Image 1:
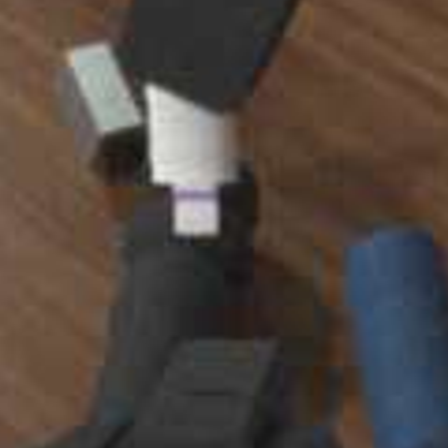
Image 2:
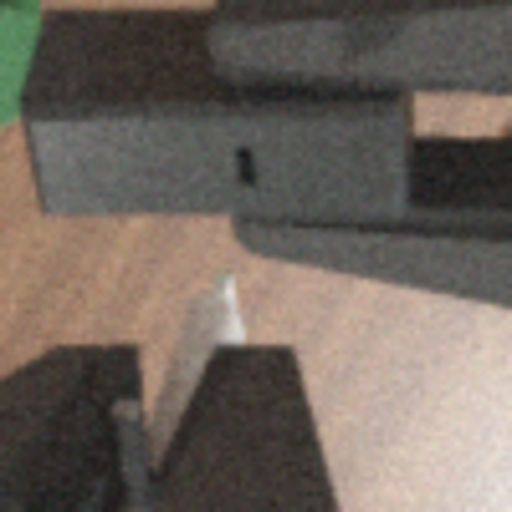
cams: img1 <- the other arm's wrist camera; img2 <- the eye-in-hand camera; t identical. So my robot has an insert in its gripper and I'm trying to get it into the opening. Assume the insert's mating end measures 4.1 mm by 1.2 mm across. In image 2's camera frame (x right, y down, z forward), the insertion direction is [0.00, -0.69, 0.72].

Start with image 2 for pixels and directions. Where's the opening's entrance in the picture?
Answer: [245, 166]
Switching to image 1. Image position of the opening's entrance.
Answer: [209, 393]
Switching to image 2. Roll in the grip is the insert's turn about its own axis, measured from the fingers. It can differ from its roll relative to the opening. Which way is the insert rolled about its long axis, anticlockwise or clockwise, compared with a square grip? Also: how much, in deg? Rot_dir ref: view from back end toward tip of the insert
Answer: 0°
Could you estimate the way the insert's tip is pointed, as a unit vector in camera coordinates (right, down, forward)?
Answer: [0.09, -0.69, 0.72]
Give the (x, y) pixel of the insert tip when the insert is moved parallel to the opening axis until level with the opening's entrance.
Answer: [245, 165]
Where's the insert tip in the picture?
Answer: [226, 288]
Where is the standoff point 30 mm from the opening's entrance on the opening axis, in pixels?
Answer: [208, 399]
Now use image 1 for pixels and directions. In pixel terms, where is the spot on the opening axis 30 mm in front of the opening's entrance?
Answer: [188, 95]
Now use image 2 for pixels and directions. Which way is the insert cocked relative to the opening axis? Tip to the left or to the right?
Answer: right
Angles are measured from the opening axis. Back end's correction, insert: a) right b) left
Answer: a
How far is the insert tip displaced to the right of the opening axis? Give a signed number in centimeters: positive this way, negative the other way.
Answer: 0.00
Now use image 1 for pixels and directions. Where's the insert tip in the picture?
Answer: [198, 232]
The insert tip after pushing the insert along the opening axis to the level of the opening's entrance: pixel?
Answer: [209, 393]
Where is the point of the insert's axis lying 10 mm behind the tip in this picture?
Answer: [192, 128]
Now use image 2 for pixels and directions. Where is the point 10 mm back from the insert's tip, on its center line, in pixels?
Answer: [201, 370]
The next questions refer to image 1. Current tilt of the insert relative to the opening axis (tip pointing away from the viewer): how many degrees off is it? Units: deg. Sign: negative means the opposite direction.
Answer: -5
